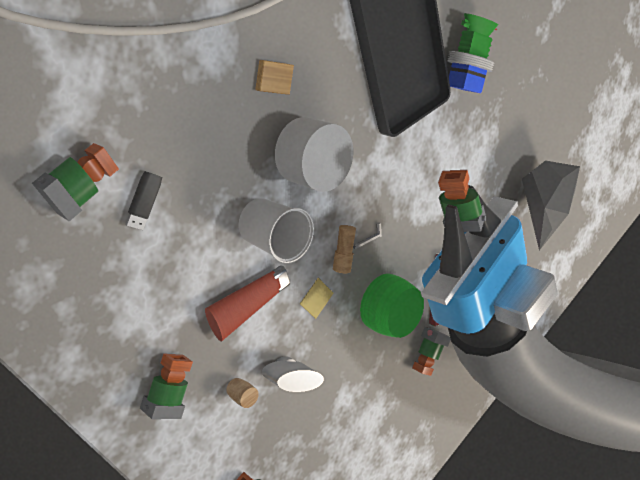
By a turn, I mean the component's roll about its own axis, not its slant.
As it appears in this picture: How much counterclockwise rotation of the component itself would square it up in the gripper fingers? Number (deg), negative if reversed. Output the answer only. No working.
-18
